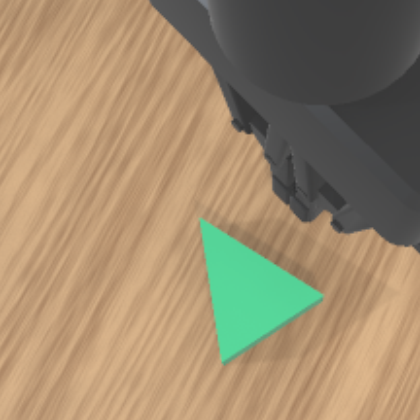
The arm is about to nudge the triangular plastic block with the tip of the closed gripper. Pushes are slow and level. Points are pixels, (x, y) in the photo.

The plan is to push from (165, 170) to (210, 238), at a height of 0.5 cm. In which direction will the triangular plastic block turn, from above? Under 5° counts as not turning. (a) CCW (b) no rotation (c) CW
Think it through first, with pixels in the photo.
In the photo, it goes mostly down.
The center of mass is at (248, 294).
The push's line passes through the center of mass.
Pushing down, through the center of mass, slides it with almost no turn.
Answer: b
